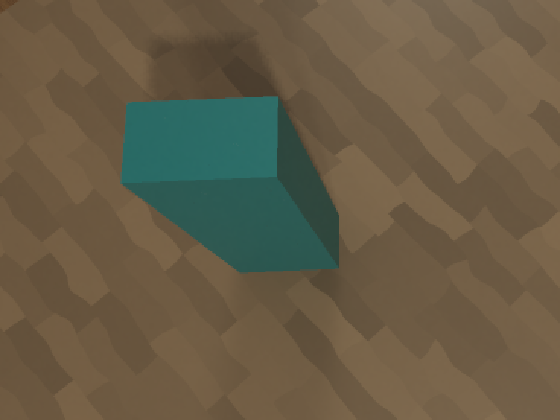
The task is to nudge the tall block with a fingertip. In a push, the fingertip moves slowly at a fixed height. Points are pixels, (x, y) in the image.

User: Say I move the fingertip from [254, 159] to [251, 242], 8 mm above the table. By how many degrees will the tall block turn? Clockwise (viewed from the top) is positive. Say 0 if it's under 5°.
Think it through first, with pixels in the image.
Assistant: In the image, it goes mostly down.
The center of mass is at [255, 202]. Projected to the push's height, it's at [286, 239].
The push's line passes left of the center of mass.
Pushing down, left of the center of mass, turns it counterclockwise.
Answer: -44
